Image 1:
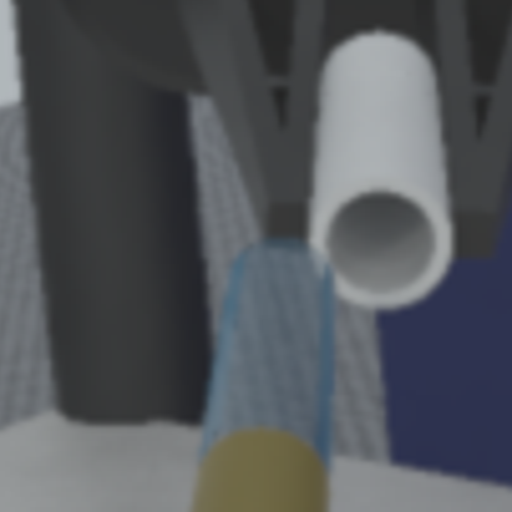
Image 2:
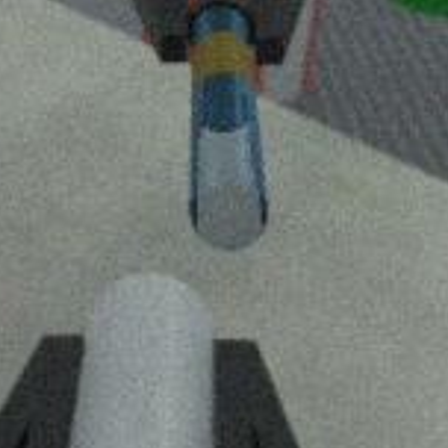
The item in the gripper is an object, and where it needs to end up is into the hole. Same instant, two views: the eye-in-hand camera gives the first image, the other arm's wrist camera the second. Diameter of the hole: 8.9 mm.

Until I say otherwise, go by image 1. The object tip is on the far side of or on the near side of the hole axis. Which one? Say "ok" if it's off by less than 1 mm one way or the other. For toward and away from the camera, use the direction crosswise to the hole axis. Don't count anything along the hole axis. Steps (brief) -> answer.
Image 1: tip at [281, 284], hole at [380, 242]
Image 2: tip at [228, 217], hole at [150, 329]
Let g be the gap along the axis, d the offset away from image 1's camera, and s the offset to the right in image 1
s ≈ -7.5 mm
In image 1 it looks 3.0 mm out along the axis: 0.34 g + 0.94 d + 0.05 s = 3.0
In image 2 it looks 12.0 mm out along the axis: 0.48 g - 0.88 d - 0.07 s = 12.0
Solving: g = 18.3 mm, d = -3.0 mm
So: Near side
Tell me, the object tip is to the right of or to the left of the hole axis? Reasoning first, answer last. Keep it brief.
Tip at [281, 284], hole at [380, 242]
Gap along the axis ≈ 18.5 mm
Pushed straight in, it lands at [289, 203]
Its miss has a component of 92.8 px left
Scale that way ≈ 12.4 px/mm
Offset = 92.8 / 12.4 = 7.5 mm
So: Left
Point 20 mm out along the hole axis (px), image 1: [382, 333]
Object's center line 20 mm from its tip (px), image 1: [271, 390]
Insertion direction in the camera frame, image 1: [0.15, -0.29, 0.95]
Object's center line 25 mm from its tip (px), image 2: [225, 131]
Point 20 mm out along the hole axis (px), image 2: [156, 236]
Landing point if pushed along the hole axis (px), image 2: [232, 302]
